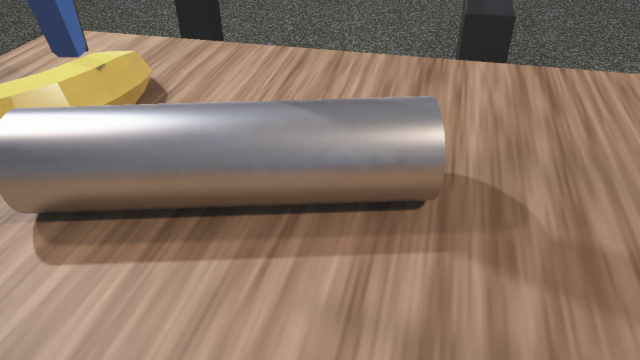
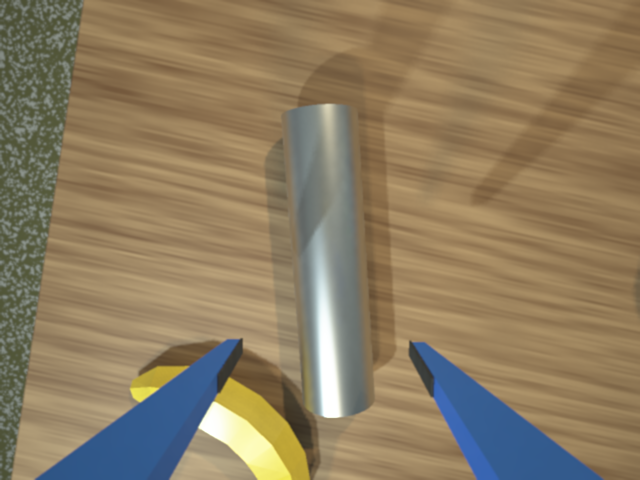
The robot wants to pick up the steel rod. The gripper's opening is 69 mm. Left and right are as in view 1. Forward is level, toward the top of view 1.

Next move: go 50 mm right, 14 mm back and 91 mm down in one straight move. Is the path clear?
No
